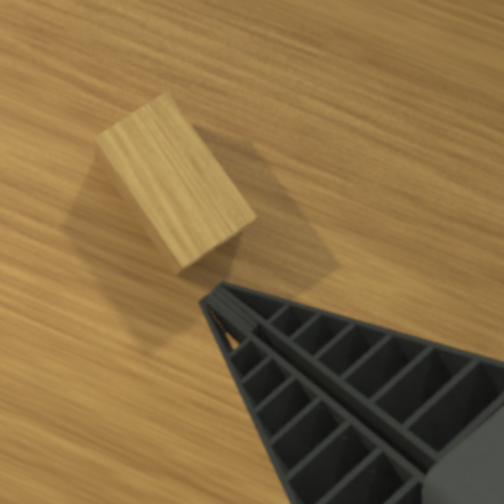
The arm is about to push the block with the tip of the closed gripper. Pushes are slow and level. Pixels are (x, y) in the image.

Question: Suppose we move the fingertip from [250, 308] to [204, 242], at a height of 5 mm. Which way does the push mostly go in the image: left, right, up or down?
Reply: up

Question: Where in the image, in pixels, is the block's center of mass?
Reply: [171, 185]

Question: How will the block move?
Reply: It slides along with almost no turn.
